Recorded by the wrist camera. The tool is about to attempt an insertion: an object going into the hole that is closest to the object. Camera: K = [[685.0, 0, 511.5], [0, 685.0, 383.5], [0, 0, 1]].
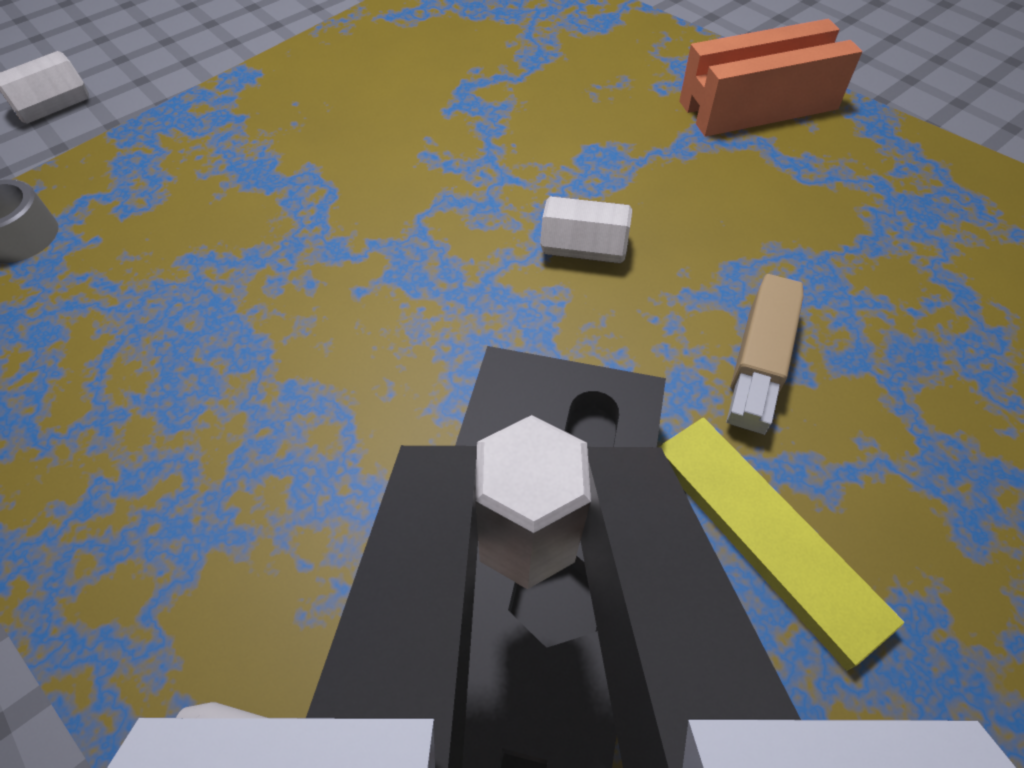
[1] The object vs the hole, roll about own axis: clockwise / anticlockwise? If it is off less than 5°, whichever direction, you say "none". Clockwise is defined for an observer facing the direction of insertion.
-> Anticlockwise
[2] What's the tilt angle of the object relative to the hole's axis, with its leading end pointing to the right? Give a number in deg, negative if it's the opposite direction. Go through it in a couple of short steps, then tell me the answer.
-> Leading end at (526, 538)
30 mm back along its center line: (532, 469)
If it were straight, that would be at (526, 468)
The difference has a component of 6.2 px to the right
At about 6.24 px/mm, that's 6.2 / 6.24 = 1.0 mm
Its upper end leans asin(1.0 / 30) = 2° that way, so its leading end points to the left
=> -2
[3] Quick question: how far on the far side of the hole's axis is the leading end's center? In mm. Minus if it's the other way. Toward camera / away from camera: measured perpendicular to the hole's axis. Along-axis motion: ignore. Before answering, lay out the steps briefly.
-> Leading end at (526, 538), hole at (557, 595)
Gap along the axis ≈ 33.2 mm
Pushed straight in, it lands at (526, 590)
Its miss has a component of 2.6 px further from the camera
Scale that way ≈ 4.23 px/mm
Offset = 2.6 / 4.23 = 0.6 mm
=> +0.6
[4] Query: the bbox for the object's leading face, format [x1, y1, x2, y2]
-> [486, 498, 567, 580]
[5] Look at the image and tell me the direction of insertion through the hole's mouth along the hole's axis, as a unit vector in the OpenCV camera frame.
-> [0.02, 0.56, 0.83]
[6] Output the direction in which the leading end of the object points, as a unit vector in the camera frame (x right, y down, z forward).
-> [-0.01, 0.56, 0.83]
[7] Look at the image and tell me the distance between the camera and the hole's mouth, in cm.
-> 16.9 cm
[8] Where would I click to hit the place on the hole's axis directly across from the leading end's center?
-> (563, 543)
